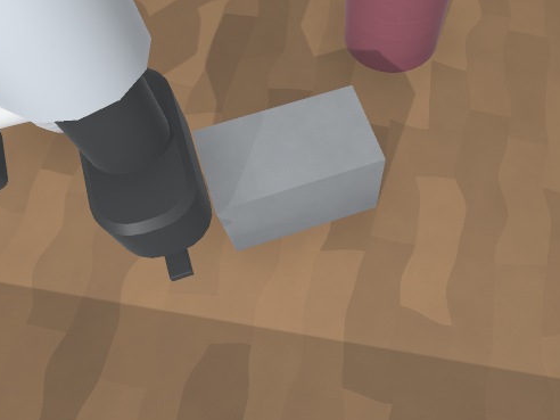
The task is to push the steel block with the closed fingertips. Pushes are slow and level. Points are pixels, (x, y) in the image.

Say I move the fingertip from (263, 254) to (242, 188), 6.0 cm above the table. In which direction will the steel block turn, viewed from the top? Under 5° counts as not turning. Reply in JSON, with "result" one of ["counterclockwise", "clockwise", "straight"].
{"result": "clockwise"}
